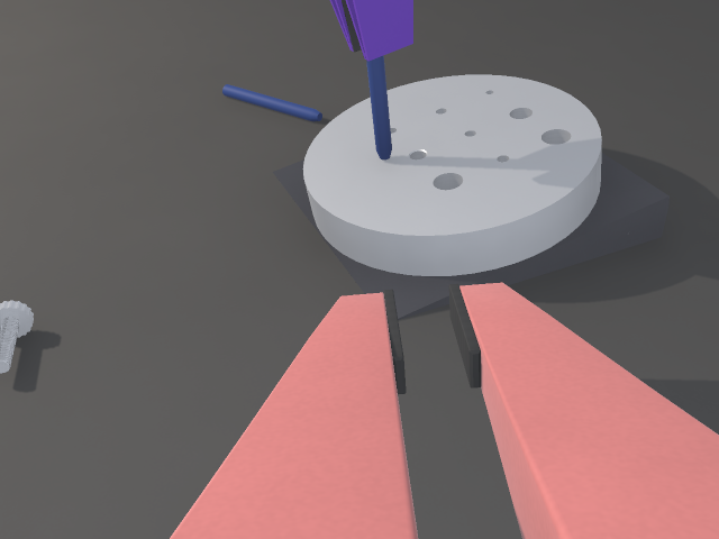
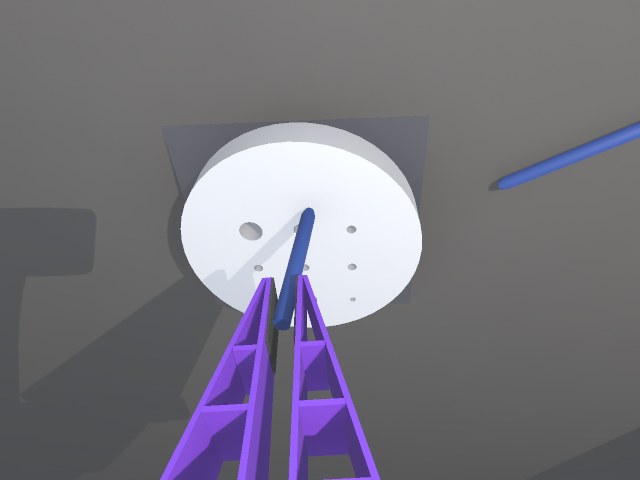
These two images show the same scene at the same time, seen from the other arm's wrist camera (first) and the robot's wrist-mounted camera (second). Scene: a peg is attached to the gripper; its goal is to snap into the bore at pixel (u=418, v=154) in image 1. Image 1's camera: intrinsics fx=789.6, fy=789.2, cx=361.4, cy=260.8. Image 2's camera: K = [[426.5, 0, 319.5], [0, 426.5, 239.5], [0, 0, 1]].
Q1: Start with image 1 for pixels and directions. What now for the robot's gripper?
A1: Tilt the peg's rear end 3.7° to the left and 4.1° away from the viewer, pivoting on its tip. Shift the peg 12 mm to the right. Then guide it straight in.
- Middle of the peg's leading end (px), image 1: [384, 156]
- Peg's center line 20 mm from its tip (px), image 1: [380, 108]
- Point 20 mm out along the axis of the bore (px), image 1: [410, 105]
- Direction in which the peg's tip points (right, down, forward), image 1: [0.10, 0.73, 0.68]
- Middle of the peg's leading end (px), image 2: [309, 211]
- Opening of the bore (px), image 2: [300, 230]
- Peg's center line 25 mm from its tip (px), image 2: [299, 252]
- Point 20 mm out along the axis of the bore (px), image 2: [296, 261]
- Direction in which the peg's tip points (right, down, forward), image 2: [0.13, -0.66, 0.74]
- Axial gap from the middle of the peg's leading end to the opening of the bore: 1 mm
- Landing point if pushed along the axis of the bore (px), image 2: [309, 209]
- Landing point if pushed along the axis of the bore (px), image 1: [385, 159]

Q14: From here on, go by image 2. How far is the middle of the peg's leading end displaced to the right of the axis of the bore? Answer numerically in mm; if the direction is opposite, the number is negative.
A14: 3
